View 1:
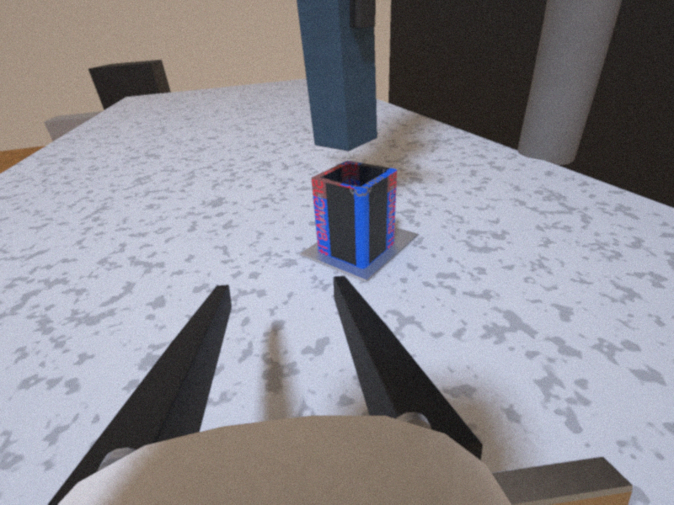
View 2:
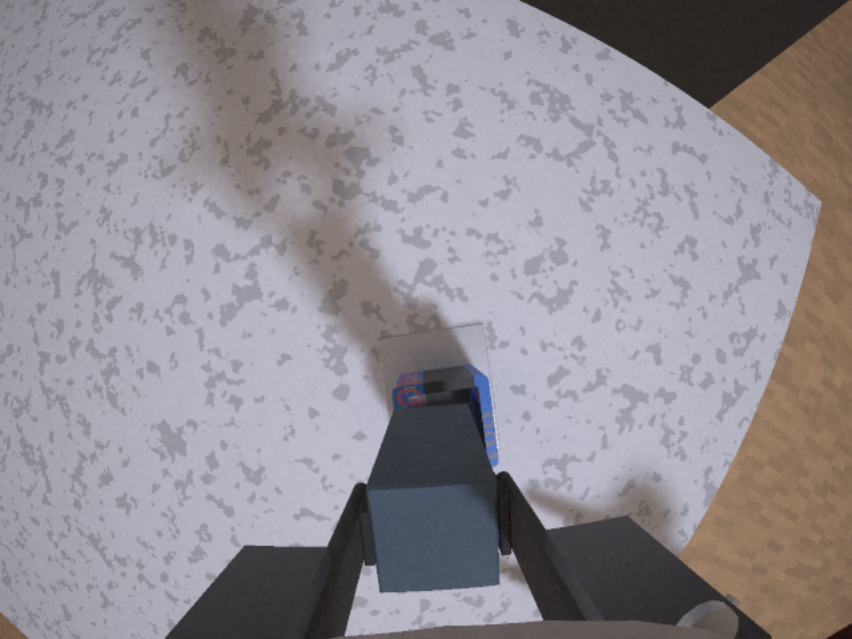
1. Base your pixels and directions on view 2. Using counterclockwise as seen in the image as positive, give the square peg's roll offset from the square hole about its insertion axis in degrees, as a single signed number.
-4

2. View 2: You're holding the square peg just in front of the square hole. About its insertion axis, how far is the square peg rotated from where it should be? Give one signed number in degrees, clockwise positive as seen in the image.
+4°

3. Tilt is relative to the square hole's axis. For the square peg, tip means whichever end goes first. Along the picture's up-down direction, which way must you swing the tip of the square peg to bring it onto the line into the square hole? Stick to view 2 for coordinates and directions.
Downward

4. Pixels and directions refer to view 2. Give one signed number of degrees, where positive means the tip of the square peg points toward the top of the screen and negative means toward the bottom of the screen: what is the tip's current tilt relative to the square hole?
2

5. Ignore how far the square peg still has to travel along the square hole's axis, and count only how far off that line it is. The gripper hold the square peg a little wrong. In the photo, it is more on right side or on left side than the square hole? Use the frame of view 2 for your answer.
Left side

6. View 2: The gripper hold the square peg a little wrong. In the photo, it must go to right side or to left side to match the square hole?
Right side

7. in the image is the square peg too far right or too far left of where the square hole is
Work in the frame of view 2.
too far left
